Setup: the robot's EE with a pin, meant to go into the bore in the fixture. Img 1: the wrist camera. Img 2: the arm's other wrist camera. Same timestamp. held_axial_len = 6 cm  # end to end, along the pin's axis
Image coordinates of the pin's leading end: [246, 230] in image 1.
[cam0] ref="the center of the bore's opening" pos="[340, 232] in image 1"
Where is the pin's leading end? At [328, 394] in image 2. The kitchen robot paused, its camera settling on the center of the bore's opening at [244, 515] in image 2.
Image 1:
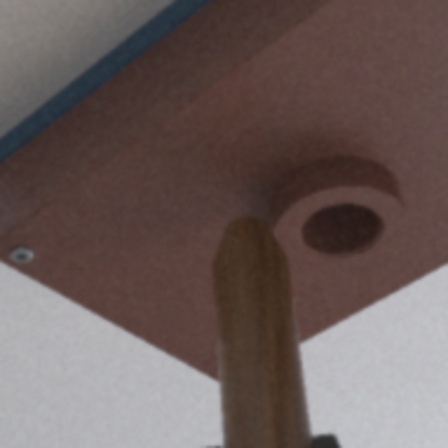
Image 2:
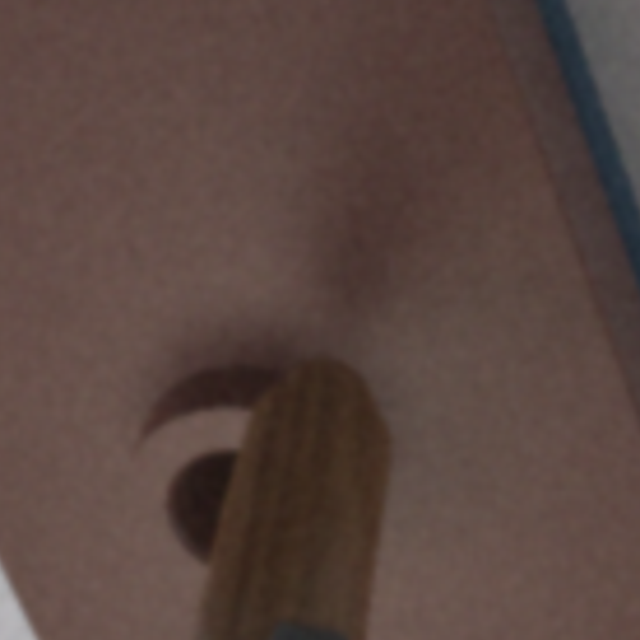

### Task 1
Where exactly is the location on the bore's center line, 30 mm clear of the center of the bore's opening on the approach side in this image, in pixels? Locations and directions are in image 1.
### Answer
[374, 381]
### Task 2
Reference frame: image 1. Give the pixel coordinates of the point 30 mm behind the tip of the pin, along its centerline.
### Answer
[261, 380]
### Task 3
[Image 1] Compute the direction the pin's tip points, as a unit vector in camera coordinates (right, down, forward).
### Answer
[-0.02, -0.67, 0.74]
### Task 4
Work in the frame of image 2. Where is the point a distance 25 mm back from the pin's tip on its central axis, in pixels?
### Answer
[292, 568]
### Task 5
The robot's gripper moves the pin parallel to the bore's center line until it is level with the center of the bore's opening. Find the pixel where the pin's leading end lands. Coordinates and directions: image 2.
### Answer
[328, 392]
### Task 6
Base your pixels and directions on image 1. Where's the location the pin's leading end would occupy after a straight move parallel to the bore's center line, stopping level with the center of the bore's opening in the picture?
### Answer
[246, 229]
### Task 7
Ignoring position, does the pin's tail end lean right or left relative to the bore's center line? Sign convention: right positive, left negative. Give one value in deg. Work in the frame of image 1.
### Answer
-2
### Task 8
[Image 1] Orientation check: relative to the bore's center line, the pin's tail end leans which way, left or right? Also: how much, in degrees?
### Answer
Left, 2°
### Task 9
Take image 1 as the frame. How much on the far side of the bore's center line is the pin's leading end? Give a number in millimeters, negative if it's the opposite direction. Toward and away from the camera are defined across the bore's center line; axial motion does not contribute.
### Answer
-4.8
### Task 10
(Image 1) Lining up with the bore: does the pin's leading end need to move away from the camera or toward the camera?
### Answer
Away
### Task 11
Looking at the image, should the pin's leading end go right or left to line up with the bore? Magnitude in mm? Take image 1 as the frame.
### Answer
Right, 16.0 mm
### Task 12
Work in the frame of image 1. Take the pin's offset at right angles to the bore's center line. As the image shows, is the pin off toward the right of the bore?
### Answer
No
